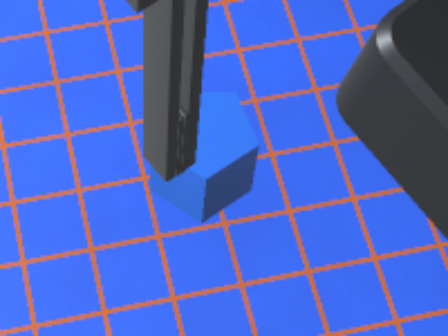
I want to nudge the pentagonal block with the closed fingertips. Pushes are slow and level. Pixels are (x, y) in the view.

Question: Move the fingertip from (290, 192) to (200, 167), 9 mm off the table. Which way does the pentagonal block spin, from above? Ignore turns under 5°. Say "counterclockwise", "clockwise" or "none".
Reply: none

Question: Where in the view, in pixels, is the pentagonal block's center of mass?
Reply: (202, 153)
